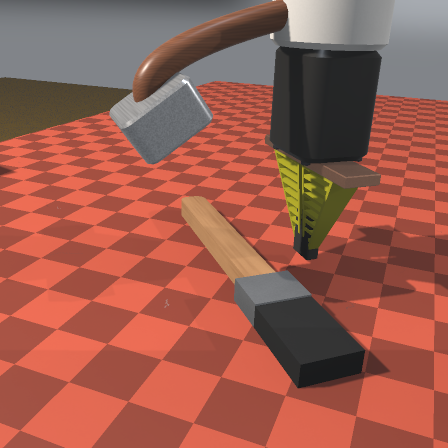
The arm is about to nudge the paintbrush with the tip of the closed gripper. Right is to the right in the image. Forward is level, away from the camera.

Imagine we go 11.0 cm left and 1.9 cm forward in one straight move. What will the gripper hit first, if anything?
The paintbrush
